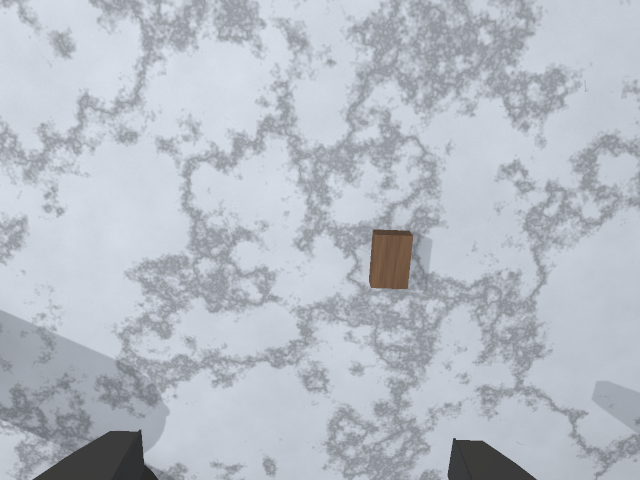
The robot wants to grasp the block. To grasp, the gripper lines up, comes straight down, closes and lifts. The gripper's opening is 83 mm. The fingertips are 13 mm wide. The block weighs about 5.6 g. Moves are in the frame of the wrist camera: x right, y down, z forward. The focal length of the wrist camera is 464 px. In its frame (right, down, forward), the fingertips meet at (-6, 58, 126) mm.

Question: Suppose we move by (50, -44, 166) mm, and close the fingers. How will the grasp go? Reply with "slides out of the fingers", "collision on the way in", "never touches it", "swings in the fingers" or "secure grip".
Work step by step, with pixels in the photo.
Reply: Open fingertips: (324, 259) and (455, 264)
Their height above the table: 6 mm
Way in: clear.
The fingers overlap it by 6 mm from their tips.
Width at the pads: 22 mm
Once gripped, the pads press on it head-on.
Weight: about 5.6 g
Center of mass: (390, 259), 2 mm horizontally from the middle of where it's gripped
The pads can hold that.
Answer: secure grip
